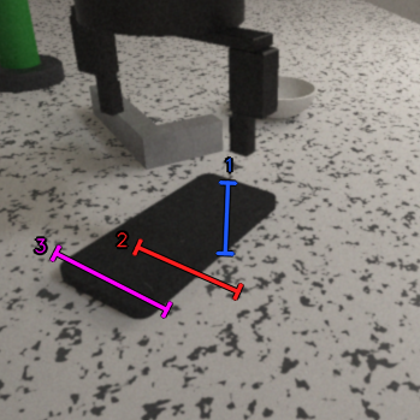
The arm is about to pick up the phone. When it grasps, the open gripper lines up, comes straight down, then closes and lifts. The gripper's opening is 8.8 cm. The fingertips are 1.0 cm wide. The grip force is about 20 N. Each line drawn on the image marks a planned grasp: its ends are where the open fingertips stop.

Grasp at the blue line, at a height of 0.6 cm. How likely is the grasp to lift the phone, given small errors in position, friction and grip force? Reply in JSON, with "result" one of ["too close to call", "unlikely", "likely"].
{"result": "unlikely"}
